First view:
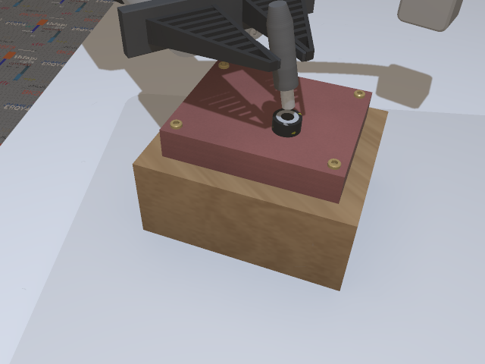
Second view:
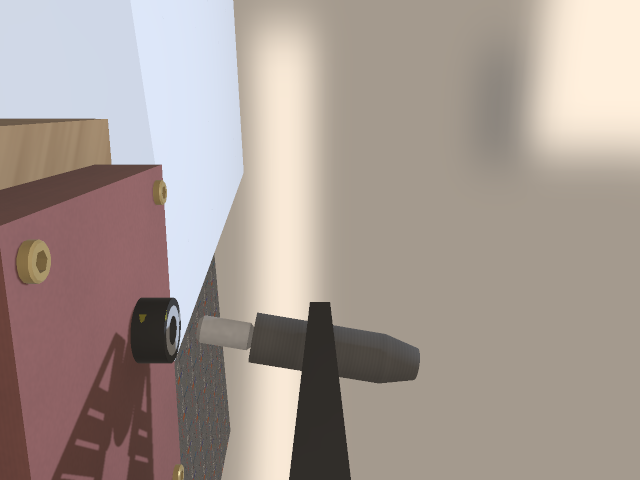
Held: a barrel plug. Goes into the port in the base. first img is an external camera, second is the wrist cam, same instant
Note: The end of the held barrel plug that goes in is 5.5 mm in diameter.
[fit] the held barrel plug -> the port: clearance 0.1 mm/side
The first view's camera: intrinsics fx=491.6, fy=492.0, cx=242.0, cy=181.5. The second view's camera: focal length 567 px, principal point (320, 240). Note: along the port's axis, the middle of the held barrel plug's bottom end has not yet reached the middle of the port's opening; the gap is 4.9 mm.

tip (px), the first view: (288, 107)
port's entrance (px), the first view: (287, 116)
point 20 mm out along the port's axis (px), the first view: (291, 75)
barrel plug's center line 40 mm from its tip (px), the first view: (278, 15)
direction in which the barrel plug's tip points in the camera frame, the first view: [0.15, 0.75, 0.64]
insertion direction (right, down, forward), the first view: [-0.03, 0.73, 0.68]
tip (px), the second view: (198, 328)
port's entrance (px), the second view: (172, 330)
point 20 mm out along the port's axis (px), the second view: (273, 330)
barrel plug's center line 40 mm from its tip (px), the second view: (393, 360)
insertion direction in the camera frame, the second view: [-1.00, 0.00, 0.00]
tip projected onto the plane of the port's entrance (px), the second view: (173, 328)
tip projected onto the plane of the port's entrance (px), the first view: (287, 117)
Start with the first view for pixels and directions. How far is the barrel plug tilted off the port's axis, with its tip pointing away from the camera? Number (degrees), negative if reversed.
-1
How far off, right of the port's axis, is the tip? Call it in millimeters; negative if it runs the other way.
0.1
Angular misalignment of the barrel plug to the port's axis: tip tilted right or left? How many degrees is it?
right, 10°
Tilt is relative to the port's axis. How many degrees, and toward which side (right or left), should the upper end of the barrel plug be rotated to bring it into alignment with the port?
10° to the right
